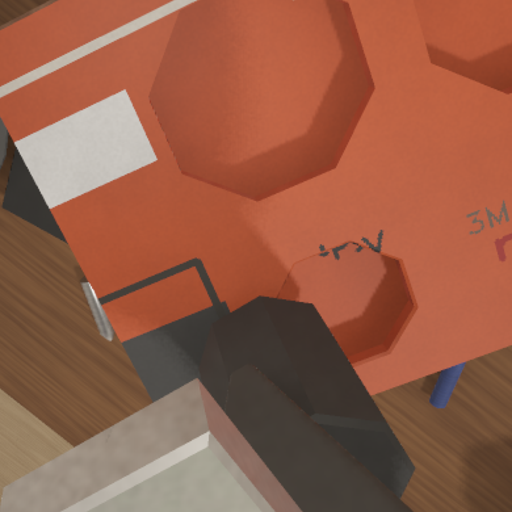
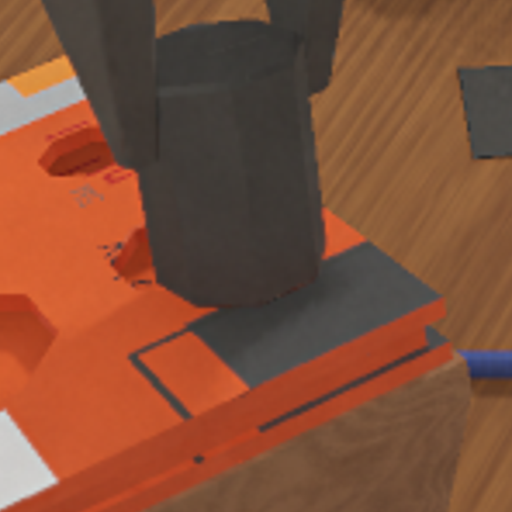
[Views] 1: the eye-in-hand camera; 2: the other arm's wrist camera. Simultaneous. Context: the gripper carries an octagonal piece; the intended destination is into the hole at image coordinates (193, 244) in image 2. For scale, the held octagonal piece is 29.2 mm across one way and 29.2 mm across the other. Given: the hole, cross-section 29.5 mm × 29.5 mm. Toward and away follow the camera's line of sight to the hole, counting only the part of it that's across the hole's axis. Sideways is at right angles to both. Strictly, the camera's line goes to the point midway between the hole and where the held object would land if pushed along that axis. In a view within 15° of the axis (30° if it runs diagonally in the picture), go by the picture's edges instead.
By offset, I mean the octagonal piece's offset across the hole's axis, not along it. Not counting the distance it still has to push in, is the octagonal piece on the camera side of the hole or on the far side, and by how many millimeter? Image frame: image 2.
On the camera side, 18.0 mm.

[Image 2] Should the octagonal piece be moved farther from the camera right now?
Yes

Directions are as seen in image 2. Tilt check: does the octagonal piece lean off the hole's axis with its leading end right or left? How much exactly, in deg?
Left, 4.4°

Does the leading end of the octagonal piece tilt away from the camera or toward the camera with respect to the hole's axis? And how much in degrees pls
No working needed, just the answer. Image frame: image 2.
Toward, 3.1°

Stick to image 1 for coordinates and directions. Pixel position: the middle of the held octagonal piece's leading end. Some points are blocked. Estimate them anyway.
(266, 352)

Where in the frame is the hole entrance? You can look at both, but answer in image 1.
(343, 309)

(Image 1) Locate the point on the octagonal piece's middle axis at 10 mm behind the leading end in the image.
(277, 379)

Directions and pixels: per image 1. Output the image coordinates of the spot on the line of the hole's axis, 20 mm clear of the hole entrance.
(374, 355)

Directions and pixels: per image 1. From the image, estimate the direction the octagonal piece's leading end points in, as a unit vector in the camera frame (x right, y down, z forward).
[-0.04, -0.43, 0.90]

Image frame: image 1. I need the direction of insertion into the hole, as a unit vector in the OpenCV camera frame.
[0.02, -0.36, 0.93]

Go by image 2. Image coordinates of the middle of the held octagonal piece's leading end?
(242, 268)

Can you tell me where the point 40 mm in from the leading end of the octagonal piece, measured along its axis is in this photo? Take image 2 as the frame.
(210, 54)

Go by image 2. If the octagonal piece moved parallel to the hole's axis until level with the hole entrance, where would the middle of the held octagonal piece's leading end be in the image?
(246, 282)

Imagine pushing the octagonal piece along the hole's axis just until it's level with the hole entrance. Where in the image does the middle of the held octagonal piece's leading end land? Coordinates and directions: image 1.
(264, 346)
